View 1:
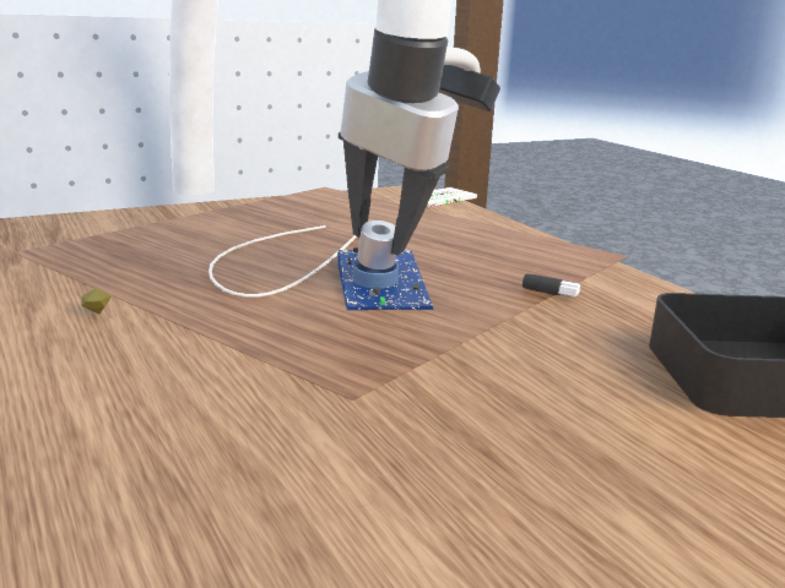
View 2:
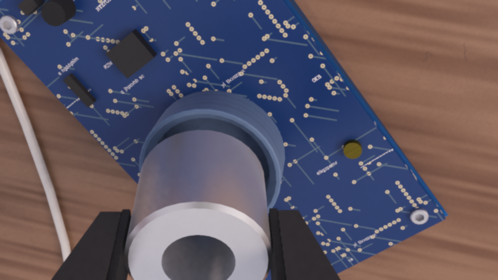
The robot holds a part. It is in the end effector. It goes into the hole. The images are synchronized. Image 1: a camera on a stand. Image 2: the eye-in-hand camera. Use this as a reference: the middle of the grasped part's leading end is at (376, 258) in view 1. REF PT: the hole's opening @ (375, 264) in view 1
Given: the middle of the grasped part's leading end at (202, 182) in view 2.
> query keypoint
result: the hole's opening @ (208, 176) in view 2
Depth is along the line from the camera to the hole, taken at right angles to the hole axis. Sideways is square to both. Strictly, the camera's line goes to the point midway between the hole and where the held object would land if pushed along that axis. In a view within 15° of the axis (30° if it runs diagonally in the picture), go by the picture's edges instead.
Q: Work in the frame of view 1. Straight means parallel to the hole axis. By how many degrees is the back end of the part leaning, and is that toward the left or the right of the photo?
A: 5°, toward the right.
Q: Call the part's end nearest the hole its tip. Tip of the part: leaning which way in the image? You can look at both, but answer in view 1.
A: Left
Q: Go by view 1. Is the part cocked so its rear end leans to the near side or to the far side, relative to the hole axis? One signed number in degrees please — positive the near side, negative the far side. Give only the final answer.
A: 10
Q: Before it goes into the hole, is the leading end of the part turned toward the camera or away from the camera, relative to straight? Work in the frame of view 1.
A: away
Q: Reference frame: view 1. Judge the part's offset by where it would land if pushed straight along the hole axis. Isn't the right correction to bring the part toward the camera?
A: Yes
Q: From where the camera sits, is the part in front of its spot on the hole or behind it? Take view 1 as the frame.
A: behind
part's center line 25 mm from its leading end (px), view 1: (380, 234)
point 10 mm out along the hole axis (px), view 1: (376, 254)
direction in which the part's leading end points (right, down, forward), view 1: [-0.14, 0.81, 0.57]
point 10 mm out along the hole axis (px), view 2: (201, 195)
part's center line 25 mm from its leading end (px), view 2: (199, 248)
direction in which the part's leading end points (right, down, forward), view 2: [-0.04, -0.54, 0.84]
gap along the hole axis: 5.2 mm
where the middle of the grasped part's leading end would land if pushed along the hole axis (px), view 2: (206, 173)
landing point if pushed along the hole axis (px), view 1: (375, 264)
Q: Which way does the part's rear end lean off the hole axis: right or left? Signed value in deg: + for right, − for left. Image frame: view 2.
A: 12
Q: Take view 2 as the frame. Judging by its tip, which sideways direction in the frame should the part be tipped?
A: Right
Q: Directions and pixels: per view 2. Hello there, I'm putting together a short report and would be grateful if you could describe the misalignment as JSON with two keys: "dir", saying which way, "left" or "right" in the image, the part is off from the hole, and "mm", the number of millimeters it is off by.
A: {"dir": "left", "mm": 0.9}
